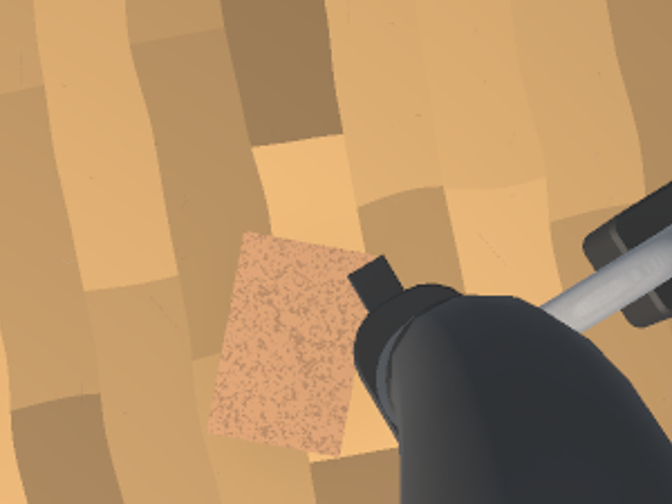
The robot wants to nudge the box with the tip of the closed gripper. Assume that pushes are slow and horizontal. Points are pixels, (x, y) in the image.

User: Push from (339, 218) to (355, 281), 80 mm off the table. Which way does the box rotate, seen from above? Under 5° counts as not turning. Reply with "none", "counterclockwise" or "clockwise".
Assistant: clockwise
